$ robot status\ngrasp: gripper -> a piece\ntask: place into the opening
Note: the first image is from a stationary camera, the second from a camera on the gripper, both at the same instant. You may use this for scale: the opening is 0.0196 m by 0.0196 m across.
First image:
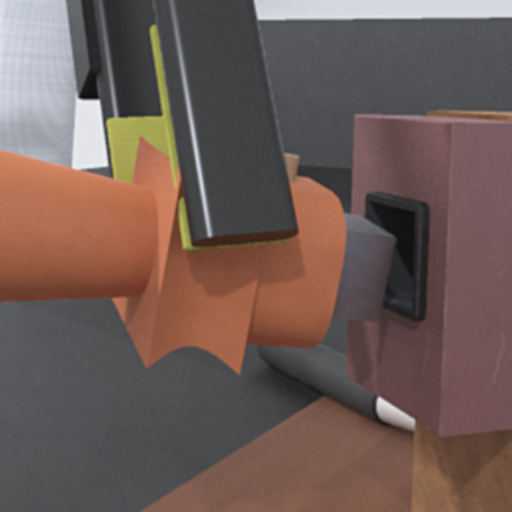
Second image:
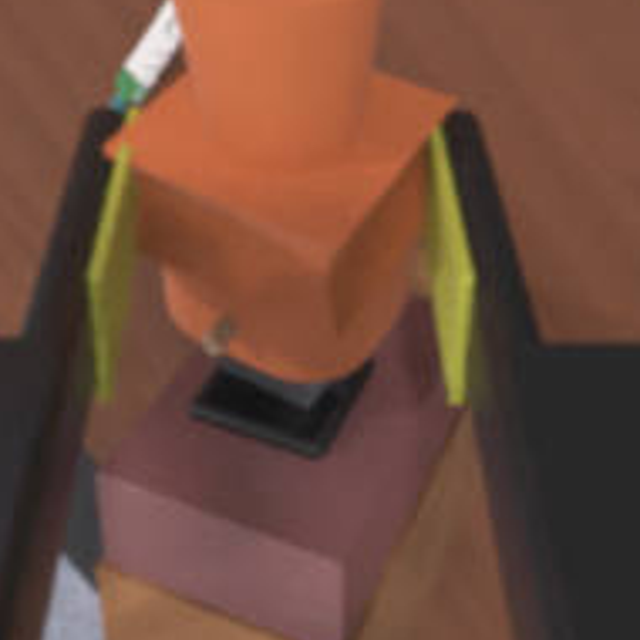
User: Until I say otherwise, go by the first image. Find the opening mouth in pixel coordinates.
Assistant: (389, 253)

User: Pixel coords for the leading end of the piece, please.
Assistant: (371, 266)

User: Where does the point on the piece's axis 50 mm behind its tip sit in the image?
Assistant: (128, 240)

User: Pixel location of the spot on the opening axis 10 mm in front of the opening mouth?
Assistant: (344, 255)

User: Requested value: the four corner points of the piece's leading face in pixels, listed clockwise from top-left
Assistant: (363, 218), (397, 238), (380, 319), (347, 292)

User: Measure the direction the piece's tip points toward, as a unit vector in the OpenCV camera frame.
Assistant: [0.94, 0.13, 0.30]

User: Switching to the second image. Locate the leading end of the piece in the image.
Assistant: (289, 352)

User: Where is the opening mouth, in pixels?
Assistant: (283, 380)

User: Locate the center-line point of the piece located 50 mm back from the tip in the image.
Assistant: (280, 110)

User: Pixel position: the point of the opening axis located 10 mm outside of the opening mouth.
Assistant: (282, 332)

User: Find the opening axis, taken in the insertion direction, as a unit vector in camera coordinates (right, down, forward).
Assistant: [0.01, 0.89, 0.46]

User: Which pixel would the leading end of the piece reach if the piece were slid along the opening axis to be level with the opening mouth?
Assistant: (290, 370)

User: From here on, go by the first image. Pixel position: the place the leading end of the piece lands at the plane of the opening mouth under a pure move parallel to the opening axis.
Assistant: (388, 266)

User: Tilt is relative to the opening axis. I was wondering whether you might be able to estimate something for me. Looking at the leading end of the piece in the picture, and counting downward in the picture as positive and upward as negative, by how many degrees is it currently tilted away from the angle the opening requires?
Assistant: +8°

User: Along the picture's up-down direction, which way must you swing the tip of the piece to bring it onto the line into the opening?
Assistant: Upward

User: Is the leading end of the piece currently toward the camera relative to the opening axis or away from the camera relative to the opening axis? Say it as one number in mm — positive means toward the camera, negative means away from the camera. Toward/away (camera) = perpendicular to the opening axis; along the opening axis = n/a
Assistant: -0.5

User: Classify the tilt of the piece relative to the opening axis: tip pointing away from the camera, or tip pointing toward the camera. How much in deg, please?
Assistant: toward, 1°

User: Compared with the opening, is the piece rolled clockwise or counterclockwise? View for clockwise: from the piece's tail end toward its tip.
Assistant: clockwise

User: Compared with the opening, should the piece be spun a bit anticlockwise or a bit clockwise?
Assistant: anticlockwise

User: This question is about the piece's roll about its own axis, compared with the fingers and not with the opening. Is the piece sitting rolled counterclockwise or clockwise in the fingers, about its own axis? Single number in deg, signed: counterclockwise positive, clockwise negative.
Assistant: -31

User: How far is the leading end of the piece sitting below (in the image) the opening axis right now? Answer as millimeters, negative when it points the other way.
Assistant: 2.5

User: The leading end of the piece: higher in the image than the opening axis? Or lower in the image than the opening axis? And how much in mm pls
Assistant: lower, 2.5 mm

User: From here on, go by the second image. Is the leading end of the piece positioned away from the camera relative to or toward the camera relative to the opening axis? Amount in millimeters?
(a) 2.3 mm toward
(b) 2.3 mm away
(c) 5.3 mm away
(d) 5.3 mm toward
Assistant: b

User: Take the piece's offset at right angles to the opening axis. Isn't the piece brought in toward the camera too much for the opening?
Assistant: No
